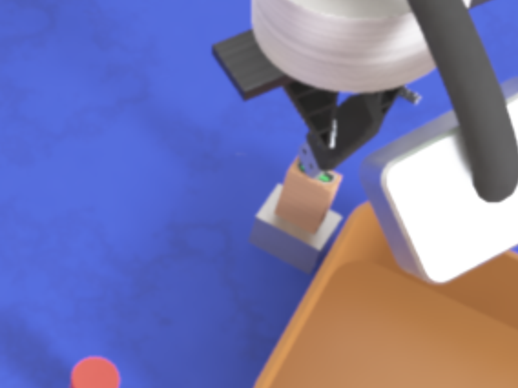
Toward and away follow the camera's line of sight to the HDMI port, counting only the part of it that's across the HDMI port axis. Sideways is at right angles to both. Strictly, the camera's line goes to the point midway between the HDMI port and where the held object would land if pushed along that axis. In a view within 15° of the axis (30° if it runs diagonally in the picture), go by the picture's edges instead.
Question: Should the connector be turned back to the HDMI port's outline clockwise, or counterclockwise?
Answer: counterclockwise
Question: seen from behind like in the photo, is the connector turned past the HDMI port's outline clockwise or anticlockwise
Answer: clockwise
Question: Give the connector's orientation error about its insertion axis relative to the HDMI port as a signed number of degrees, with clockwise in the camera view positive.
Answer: 35°
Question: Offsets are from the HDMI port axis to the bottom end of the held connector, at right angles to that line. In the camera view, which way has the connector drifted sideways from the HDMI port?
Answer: To the left
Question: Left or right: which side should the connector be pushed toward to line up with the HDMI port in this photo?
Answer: right
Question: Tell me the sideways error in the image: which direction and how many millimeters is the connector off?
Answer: Left, 4.4 mm
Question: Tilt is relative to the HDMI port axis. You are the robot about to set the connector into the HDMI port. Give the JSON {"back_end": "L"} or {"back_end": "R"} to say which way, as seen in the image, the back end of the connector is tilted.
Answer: {"back_end": "R"}
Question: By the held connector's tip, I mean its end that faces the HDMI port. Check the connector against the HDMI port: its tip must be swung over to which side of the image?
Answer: Right
